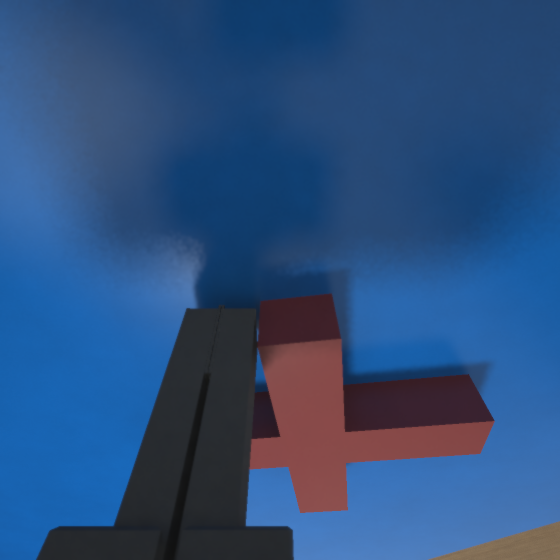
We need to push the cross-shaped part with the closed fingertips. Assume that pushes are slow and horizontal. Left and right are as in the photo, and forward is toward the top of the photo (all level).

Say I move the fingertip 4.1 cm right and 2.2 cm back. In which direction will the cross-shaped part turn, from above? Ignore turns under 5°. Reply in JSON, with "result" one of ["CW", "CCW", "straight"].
{"result": "CW"}
